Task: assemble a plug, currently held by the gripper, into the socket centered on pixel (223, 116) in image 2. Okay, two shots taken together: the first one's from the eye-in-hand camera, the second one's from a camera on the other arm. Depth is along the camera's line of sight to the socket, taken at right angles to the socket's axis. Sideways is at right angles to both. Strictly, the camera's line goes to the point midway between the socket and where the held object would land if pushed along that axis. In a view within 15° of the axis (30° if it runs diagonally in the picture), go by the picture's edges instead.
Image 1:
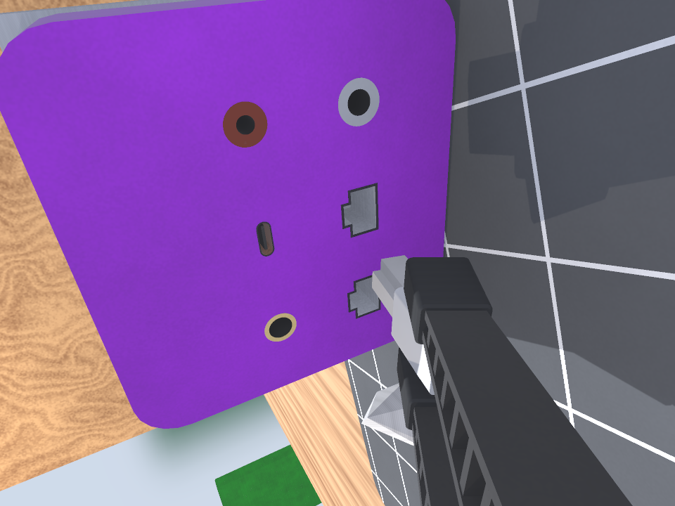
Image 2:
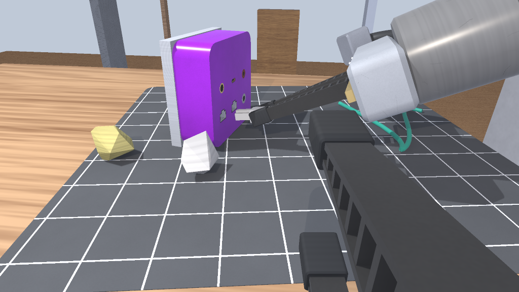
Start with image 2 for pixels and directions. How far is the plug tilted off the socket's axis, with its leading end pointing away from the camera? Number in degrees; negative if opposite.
+2.7
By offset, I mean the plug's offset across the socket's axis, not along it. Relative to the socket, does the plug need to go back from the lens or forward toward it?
Forward toward the lens, 11.8 mm.
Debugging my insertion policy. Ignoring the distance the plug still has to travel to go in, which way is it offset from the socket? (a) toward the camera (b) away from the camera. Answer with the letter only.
b
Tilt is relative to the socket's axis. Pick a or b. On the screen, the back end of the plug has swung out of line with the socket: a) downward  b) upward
b
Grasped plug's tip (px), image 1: (391, 275)
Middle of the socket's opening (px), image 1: (367, 295)
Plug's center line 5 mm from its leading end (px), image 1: (399, 285)
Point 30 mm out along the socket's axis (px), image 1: (428, 359)
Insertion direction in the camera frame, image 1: [-0.44, -0.44, 0.78]
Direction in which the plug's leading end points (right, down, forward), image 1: [-0.30, -0.47, 0.83]
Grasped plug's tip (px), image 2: (237, 115)
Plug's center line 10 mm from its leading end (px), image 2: (246, 115)
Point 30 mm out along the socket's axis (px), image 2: (253, 120)
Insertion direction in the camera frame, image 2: [-0.95, -0.15, 0.27]
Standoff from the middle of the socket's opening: 9.5 mm
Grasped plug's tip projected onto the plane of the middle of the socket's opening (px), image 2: (228, 114)
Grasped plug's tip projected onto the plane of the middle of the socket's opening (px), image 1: (373, 259)
